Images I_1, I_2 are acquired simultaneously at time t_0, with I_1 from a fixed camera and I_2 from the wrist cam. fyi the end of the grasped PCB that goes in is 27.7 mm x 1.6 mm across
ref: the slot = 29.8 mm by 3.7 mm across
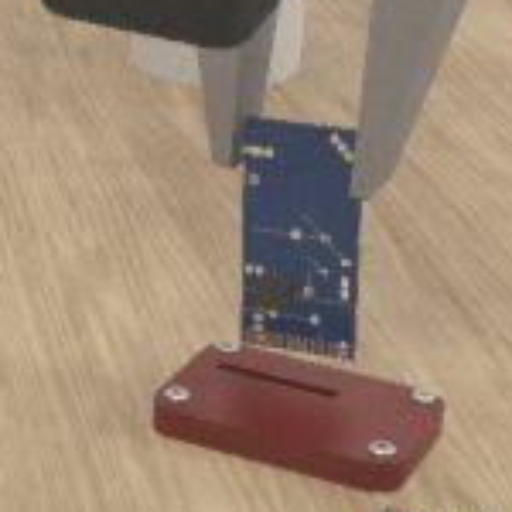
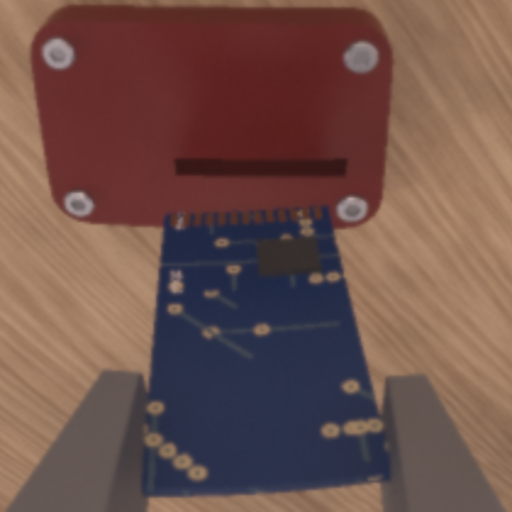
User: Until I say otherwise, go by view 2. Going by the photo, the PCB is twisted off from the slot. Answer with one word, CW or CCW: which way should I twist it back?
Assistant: CW

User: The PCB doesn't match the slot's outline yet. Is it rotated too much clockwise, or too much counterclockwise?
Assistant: It's rotated too much counterclockwise.

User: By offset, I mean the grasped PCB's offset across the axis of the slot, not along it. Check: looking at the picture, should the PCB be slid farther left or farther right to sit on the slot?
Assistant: Farther right

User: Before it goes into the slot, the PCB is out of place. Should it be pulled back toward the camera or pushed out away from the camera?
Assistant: Pulled back

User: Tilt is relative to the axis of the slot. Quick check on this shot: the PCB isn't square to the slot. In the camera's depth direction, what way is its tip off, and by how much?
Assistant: Away from the camera, 2°

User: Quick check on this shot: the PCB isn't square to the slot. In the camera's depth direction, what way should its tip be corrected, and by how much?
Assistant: Toward the camera, 2°

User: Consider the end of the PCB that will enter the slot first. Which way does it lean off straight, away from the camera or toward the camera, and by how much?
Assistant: Away from the camera, 2°

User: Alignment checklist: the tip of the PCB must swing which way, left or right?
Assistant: right

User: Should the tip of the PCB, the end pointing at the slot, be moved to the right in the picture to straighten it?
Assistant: Yes
